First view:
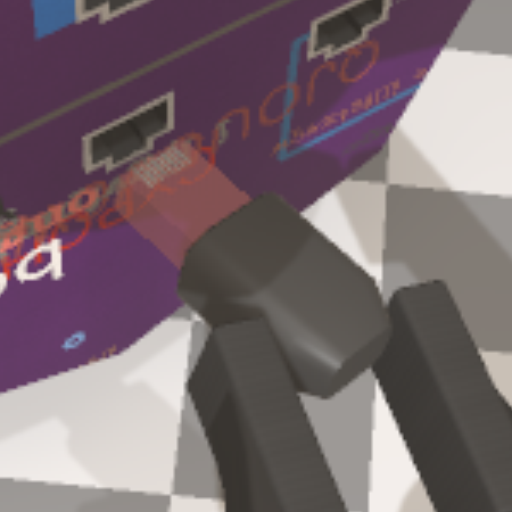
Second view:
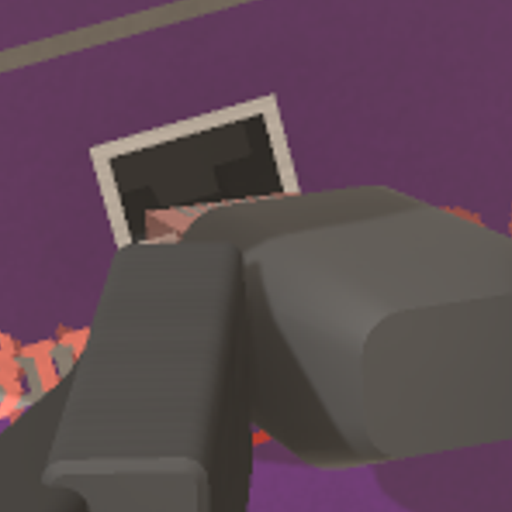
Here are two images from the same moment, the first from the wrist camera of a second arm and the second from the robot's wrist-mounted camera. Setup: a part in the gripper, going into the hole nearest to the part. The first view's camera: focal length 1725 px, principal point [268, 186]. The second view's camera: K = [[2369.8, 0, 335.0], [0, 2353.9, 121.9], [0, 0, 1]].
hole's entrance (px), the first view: [129, 132]
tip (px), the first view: [146, 172]
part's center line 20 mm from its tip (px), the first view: [250, 265]
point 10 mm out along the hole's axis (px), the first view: [168, 186]
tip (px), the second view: [223, 245]
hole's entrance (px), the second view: [197, 178]
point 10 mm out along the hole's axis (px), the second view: [219, 211]
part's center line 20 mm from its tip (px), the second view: [328, 303]
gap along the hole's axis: 4 mm
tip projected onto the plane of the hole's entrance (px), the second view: [214, 230]
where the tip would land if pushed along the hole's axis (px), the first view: [130, 149]
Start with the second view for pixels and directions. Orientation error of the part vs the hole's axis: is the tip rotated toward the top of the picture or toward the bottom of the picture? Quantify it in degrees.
3.1 deg down
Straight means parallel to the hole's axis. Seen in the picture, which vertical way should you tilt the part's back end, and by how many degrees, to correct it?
Down, 3.1°
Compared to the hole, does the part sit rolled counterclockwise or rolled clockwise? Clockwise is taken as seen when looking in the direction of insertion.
clockwise
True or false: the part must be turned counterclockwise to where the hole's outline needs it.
True
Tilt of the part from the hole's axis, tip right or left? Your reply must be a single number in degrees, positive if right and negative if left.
-10.6
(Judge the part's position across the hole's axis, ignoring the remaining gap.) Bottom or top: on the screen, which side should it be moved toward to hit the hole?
top
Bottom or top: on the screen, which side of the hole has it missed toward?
bottom
